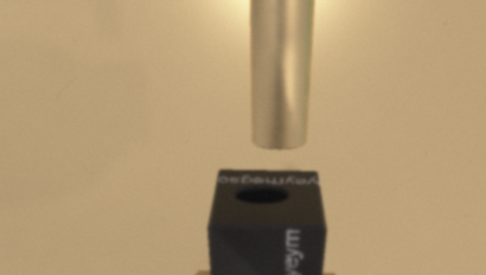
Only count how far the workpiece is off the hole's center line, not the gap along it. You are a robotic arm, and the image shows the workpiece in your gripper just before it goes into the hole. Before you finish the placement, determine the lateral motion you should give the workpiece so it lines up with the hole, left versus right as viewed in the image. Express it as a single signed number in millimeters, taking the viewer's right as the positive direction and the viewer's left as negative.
-3.6 mm

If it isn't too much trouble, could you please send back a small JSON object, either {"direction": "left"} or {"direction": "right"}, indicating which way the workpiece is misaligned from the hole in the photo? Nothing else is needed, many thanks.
{"direction": "right"}

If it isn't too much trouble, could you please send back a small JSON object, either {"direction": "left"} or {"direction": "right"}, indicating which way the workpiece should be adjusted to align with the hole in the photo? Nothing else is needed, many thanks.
{"direction": "left"}
